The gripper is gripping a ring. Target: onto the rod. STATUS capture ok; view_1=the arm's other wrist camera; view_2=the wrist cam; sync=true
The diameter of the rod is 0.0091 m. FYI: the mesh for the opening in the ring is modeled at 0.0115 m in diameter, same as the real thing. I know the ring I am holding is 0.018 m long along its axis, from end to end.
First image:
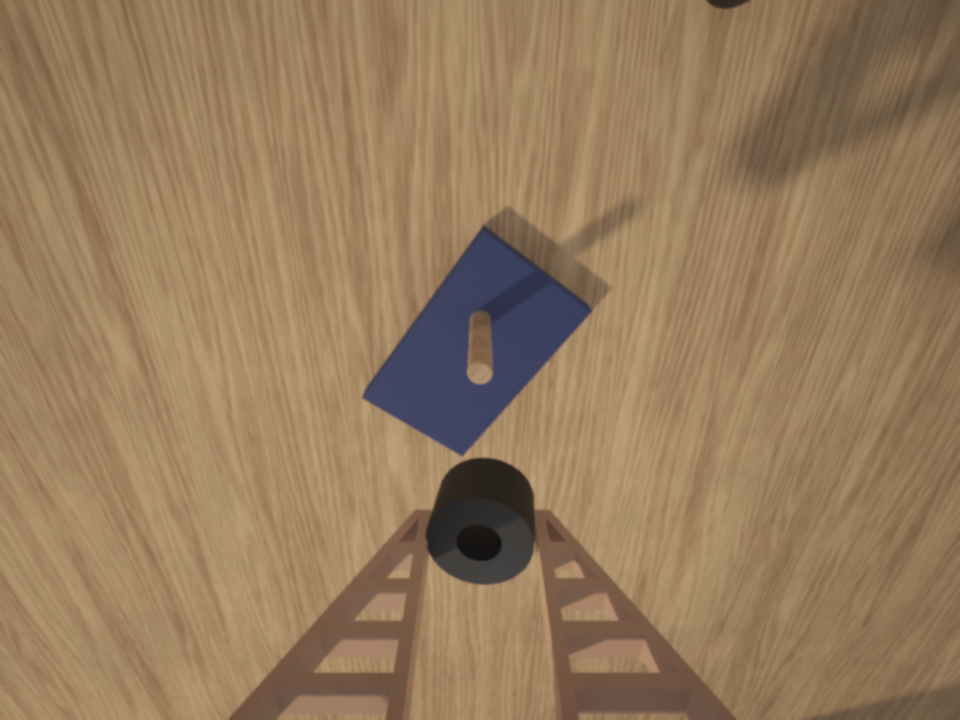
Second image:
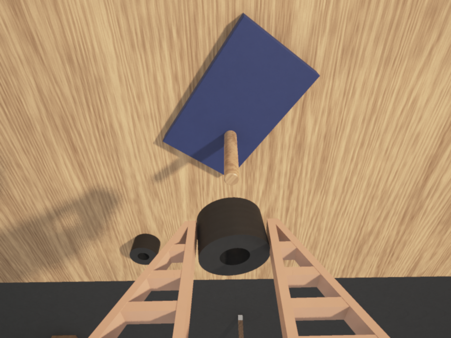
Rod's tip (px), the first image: [480, 373]
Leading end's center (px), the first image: [486, 497]
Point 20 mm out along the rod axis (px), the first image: [480, 402]
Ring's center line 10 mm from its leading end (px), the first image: [482, 521]
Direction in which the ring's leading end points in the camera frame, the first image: [0.11, -0.37, 0.92]
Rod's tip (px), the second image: [231, 179]
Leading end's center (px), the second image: [228, 219]
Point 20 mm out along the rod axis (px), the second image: [232, 203]
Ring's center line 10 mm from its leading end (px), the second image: [232, 239]
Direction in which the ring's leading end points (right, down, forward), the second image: [-0.12, -0.65, 0.75]
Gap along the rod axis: 46.3 mm
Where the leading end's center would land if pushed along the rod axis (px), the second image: [228, 158]
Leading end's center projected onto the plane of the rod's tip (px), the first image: [484, 410]

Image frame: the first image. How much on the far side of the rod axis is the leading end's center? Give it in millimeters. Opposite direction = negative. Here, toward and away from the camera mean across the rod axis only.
15.5

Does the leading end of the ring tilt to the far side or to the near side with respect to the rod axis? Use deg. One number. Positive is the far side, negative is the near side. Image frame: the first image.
5.2

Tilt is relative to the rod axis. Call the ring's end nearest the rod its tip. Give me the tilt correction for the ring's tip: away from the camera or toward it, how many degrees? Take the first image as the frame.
Toward the camera, 5.2°

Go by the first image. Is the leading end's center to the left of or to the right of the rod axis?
Right

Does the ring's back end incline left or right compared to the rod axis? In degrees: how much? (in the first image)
Left, 6.4°

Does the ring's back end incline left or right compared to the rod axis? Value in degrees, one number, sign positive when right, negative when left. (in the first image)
-6.4

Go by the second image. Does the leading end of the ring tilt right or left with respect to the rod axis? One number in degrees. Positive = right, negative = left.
-6.4

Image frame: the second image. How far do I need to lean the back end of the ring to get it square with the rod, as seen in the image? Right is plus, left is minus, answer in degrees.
-6.4°
